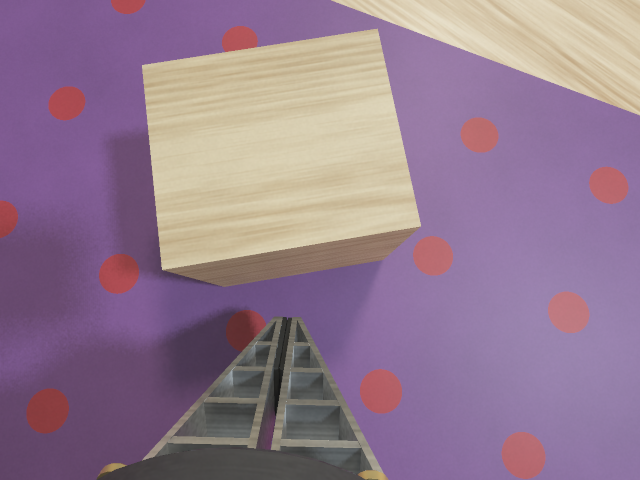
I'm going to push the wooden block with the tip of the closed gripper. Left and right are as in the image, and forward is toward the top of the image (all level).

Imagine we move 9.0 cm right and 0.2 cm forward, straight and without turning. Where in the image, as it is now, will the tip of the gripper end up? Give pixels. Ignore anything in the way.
(593, 331)

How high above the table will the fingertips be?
2.9 cm

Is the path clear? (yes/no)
yes
